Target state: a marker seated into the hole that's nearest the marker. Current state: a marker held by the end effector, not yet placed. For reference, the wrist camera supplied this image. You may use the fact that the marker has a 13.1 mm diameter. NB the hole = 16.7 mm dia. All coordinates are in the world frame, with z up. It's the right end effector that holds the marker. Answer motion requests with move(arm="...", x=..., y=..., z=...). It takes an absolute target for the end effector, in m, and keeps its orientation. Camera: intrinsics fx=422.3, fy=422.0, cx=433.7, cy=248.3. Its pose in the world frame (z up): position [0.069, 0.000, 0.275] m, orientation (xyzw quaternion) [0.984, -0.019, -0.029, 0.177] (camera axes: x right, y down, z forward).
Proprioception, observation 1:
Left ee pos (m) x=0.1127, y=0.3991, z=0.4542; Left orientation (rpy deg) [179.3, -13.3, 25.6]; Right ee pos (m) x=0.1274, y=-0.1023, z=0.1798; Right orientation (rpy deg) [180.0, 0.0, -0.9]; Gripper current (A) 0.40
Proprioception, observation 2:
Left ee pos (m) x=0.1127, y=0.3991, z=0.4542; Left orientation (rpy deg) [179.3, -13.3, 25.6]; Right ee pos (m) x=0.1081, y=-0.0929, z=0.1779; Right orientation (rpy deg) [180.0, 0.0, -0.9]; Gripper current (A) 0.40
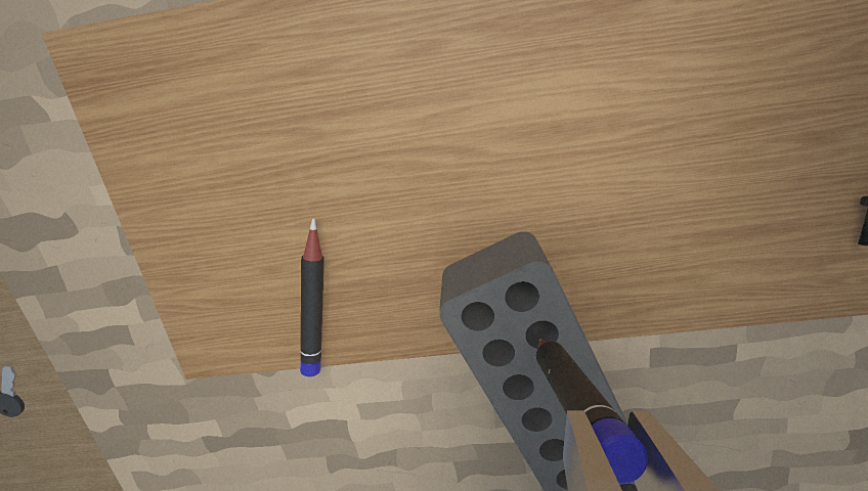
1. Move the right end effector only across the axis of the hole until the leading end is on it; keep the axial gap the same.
move(arm="right", x=0.1095, y=-0.0918, z=0.1779)
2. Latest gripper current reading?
0.40 A
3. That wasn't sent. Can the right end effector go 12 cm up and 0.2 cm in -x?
move(arm="right", x=0.1061, y=-0.0929, z=0.2979)
